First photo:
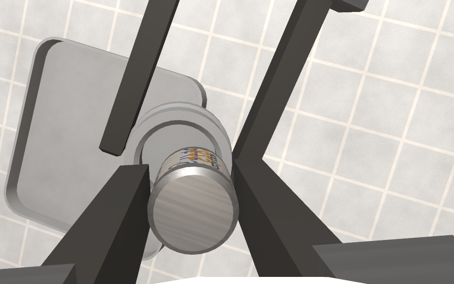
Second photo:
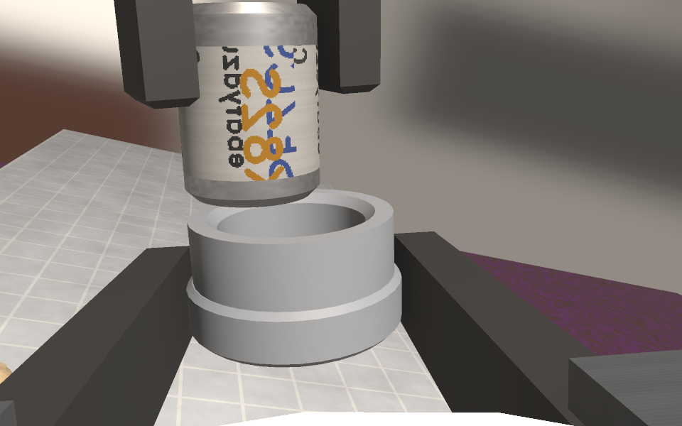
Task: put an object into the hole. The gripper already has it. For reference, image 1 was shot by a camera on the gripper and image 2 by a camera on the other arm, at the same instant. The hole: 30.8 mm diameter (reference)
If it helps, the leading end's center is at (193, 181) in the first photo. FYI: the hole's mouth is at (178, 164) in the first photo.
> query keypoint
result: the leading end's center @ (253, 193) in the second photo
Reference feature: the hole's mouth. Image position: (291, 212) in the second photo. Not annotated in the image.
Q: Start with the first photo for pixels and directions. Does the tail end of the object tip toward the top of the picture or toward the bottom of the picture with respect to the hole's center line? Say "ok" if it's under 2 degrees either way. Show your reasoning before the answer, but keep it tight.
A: Leading end at (193, 181)
30 mm back along its center line: (193, 205)
If it were straight, that would be at (195, 206)
The difference has a component of 1.0 px toward the top of the picture
At about 3.0 px/mm, that's 1.0 / 3.0 = 0.3 mm
Its tail end leans asin(0.3 / 30) = 1° that way, so its leading end points toward the bottom of the picture
=> ok

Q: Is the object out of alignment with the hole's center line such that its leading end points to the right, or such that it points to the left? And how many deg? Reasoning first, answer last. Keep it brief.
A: Leading end at (193, 181)
30 mm back along its center line: (193, 205)
If it were straight, that would be at (195, 206)
The difference has a component of 1.9 px to the left
At about 3.15 px/mm, that's 1.9 / 3.15 = 0.6 mm
Its tail end leans asin(0.6 / 30) = 1° that way, so its leading end points to the right
=> 1 degree right

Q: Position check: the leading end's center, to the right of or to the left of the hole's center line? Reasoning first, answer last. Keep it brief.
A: Leading end at (193, 181), hole at (178, 164)
Gap along the axis ≈ 3.7 mm
Pushed straight in, it lands at (193, 178)
Its miss has a component of 14.8 px to the right
Scale that way ≈ 2.54 px/mm
Offset = 14.8 / 2.54 = 5.8 mm
=> Right

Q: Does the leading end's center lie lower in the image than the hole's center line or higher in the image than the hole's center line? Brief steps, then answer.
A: Leading end at (193, 181), hole at (178, 164)
Gap along the axis ≈ 3.7 mm
Pushed straight in, it lands at (193, 178)
Its miss has a component of 14.9 px toward the bottom of the picture
Scale that way ≈ 2.46 px/mm
Offset = 14.9 / 2.46 = 6.1 mm
=> Lower
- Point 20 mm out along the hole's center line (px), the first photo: (177, 177)
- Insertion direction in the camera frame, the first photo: [-0.09, -0.18, 0.98]
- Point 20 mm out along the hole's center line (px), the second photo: (285, 115)
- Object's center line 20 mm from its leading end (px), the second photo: (249, 96)
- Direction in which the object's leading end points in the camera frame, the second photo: [0.01, 0.96, 0.27]
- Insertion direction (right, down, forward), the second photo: [0.03, 0.96, 0.26]
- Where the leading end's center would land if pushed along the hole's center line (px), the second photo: (255, 210)

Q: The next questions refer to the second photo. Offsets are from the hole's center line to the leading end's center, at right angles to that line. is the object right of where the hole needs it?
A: no

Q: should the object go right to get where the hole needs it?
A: yes

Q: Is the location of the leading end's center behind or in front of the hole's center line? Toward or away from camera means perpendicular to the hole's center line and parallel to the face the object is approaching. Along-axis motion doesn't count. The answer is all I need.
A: Behind
